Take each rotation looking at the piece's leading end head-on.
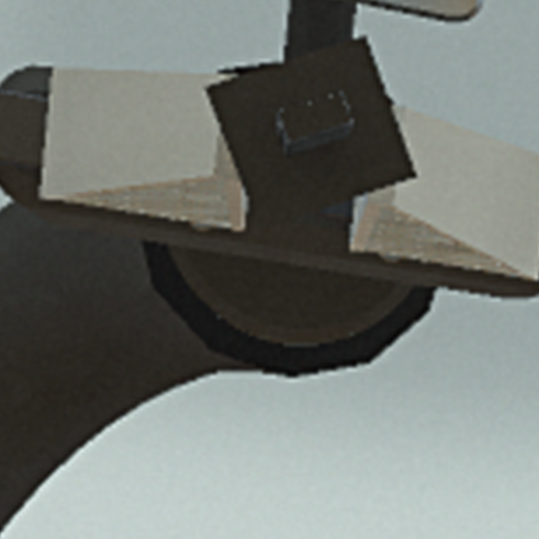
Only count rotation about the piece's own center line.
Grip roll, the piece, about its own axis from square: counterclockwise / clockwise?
counterclockwise
